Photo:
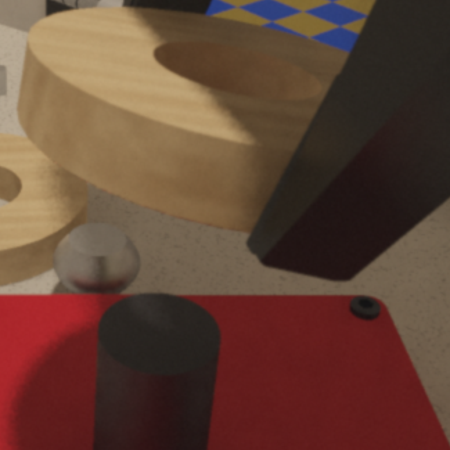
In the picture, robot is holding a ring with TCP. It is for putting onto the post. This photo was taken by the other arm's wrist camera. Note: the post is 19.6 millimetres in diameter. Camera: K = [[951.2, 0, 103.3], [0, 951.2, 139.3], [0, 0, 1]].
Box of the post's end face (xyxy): [98, 292, 221, 374]
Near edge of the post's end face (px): (154, 374)
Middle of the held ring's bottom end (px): (219, 140)
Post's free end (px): (159, 331)
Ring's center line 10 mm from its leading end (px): (235, 74)
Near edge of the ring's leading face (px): (221, 229)
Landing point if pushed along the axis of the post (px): (200, 322)
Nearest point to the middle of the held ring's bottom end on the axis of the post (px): (174, 147)
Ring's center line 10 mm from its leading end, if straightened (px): (226, 77)
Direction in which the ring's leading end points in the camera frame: [-0.17, 0.92, 0.36]
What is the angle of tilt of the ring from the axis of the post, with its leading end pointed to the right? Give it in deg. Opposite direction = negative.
-7
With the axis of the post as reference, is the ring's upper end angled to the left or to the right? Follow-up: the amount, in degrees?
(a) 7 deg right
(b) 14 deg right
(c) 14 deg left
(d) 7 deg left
a
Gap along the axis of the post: 33.7 mm
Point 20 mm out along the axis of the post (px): (167, 227)
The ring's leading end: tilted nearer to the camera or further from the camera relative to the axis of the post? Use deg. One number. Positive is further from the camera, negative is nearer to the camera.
-9
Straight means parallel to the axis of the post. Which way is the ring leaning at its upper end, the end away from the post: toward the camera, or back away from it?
Back away from it
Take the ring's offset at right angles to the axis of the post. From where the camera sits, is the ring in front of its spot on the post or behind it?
behind
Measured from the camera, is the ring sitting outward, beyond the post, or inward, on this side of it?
Outward
